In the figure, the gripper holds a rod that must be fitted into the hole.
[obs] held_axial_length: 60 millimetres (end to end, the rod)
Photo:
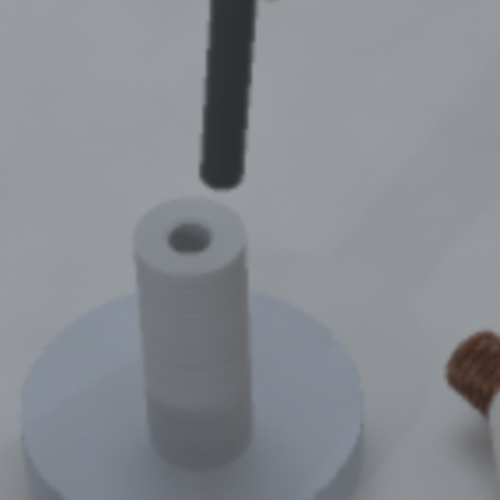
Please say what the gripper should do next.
Swing the rod's top 5° left and 4° away from the camera, pivoting on its lower end. Shift the rod 6.2 mm left and 6.0 mm away from the camera. Then slide it straight in.
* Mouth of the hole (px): (189,235)
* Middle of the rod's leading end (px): (221,174)
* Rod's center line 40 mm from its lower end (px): (233,5)
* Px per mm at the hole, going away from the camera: 3.9
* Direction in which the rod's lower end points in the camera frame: [-0.01, 0.65, 0.76]
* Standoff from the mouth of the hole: 19.9 mm
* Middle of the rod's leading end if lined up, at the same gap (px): (184,153)
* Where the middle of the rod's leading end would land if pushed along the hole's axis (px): (225,257)
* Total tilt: 6°
